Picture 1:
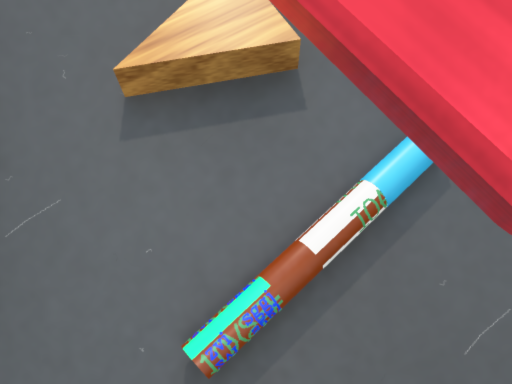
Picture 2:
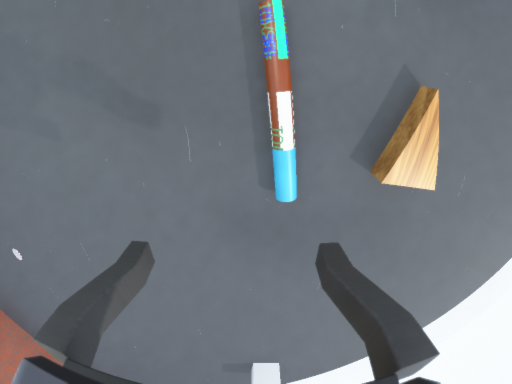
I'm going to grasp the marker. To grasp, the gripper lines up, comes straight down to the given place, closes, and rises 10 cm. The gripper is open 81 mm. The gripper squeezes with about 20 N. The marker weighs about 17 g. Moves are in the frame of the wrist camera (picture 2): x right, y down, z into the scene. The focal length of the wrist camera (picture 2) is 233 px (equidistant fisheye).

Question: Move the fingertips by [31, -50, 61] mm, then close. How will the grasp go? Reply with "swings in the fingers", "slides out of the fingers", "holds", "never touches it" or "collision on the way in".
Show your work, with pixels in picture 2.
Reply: Open fingertips: [227, 163] and [336, 164]
Their height above the table: 8 mm
Way in: clear.
The fingers overlap it by 8 mm from their tips.
Width at the pads: 17 mm
Once gripped, the pads press on it about 5° from head-on.
Weight: about 17 g
Center of mass: [280, 105], 42 mm horizontally from the middle of where it's gripped
The pads can hold that.
Answer: holds

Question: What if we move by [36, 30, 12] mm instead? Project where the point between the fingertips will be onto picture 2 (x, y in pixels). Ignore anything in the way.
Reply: [301, 300]

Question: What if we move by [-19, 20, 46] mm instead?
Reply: [211, 265]

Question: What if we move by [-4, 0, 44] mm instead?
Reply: [233, 237]

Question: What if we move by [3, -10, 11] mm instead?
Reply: [239, 232]
